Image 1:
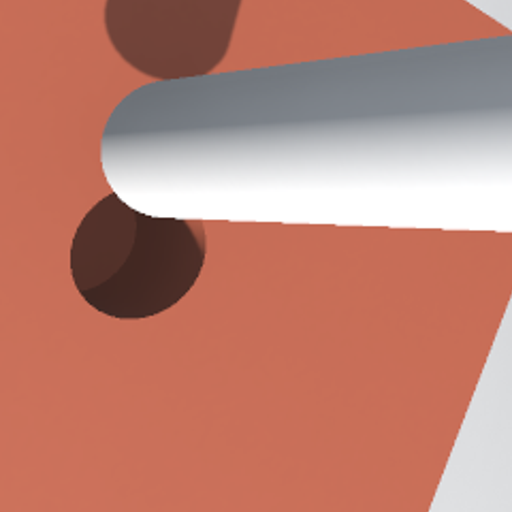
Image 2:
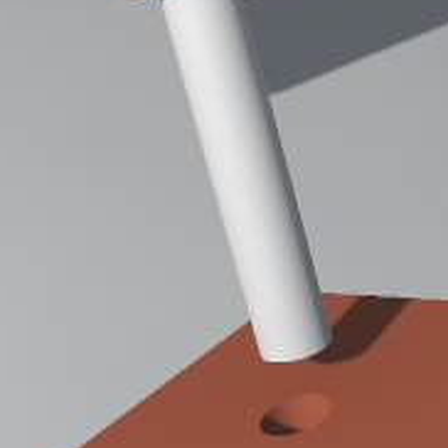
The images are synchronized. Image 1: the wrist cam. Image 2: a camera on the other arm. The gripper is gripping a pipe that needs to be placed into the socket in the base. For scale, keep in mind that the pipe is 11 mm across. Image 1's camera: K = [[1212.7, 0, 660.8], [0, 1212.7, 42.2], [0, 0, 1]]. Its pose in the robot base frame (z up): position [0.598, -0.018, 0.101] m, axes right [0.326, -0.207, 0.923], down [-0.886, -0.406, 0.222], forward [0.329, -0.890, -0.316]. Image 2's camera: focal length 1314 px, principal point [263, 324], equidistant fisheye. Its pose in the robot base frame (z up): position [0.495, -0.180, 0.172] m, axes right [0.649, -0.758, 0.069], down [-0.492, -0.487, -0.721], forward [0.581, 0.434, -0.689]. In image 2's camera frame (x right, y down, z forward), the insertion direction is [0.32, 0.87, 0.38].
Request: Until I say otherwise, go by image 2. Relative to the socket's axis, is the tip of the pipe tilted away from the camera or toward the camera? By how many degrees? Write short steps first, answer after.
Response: Tip at [296, 345]
50 mm back along its center line: [207, 20]
If it were straight, that would be at [182, 30]
The difference has a component of 2.4 px away from the camera
At about 1.13 px/mm, that's 2.4 / 1.13 = 2.1 mm
Its tail end leans asin(2.1 / 50) = 2° that way, so its tip points toward the camera
So: toward, 2°
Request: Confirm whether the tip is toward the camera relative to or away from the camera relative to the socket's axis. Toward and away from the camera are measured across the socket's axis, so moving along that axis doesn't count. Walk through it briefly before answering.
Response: Image 2: tip at [296, 345], socket at [296, 414]
Image 1: tip at [170, 148], socket at [140, 251]
Let g be the gap along the axis, d the offset away from image 2's camera, and s the offset to the right in image 2
s ≈ 3.4 mm
In image 2 it looks 9.6 mm out along the axis: 0.9 g + 0.44 d = 9.6
In image 1 it looks -0.8 mm out along the axis: 0.38 g - 0.66 d + 0.65 s = -0.8
Solving: g = 6.6 mm, d = 8.4 mm
So: away
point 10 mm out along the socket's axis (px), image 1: [189, 265]
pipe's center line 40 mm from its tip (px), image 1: [483, 134]
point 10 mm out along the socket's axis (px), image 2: [274, 355]
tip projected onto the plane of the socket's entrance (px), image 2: [310, 383]
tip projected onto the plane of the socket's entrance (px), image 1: [139, 144]
